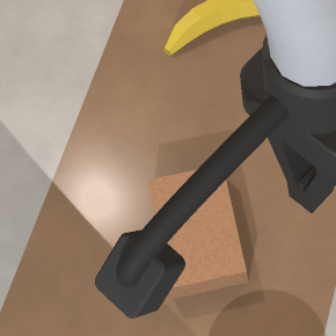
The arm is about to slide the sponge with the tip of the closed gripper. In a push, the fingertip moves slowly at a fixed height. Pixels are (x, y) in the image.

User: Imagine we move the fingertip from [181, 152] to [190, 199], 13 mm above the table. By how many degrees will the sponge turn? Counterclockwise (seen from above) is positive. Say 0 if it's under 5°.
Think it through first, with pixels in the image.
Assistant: In the image, it goes mostly down.
The center of mass is at [197, 230].
The push's line passes through the center of mass.
Pushing down, through the center of mass, slides it with almost no turn.
Answer: 0
